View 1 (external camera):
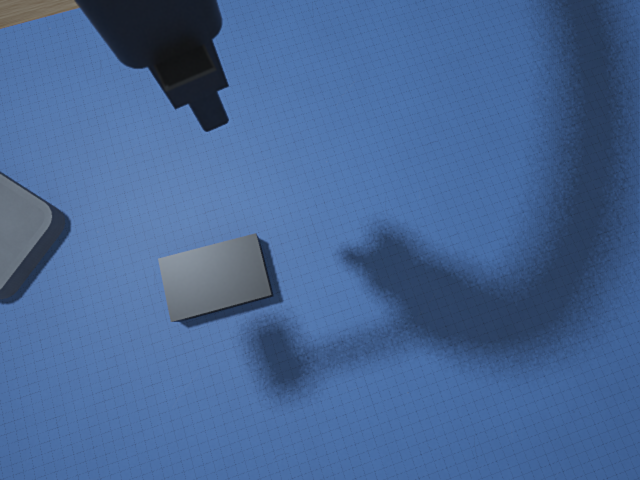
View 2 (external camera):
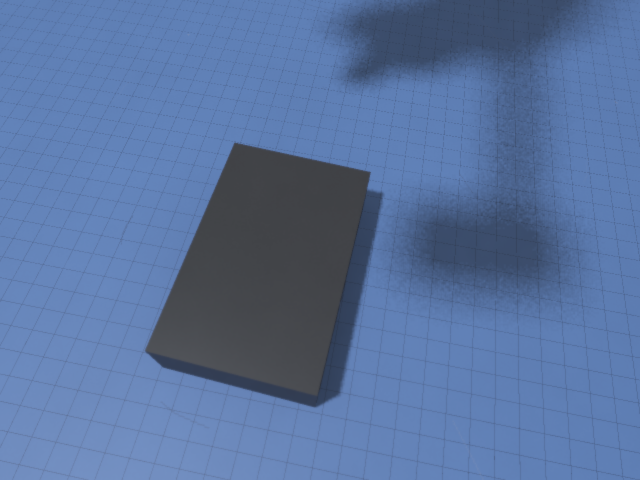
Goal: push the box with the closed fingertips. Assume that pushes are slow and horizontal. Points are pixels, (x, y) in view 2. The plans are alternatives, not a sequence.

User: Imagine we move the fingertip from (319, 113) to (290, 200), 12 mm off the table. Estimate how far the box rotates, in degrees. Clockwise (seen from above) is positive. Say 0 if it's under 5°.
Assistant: 0

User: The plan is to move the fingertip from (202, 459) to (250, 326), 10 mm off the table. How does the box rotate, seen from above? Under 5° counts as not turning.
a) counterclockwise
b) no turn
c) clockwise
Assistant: b

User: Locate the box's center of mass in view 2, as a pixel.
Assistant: (271, 265)

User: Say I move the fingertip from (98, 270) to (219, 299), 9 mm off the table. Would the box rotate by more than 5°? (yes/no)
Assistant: yes

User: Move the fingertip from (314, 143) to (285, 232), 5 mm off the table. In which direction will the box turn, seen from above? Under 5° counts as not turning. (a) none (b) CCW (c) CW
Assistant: a

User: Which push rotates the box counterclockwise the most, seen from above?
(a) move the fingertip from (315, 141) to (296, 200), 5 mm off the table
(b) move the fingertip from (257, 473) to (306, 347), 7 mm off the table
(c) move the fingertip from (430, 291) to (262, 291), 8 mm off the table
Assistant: (b)
